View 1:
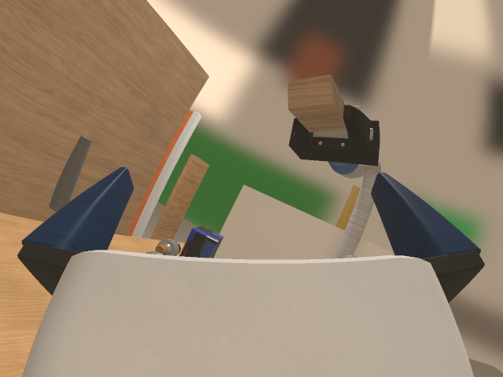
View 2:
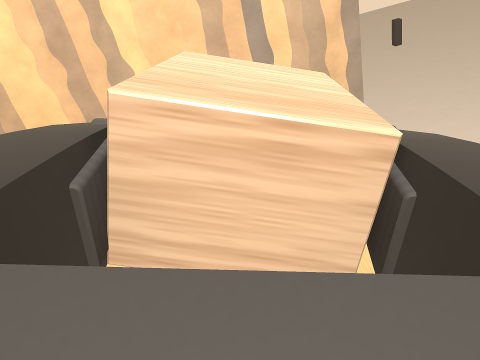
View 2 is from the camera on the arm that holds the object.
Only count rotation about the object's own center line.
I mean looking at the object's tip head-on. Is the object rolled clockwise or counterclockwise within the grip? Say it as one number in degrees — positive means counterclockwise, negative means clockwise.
+7

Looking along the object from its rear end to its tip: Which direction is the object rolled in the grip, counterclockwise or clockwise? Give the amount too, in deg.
7° clockwise

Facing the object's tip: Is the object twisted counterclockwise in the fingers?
Yes
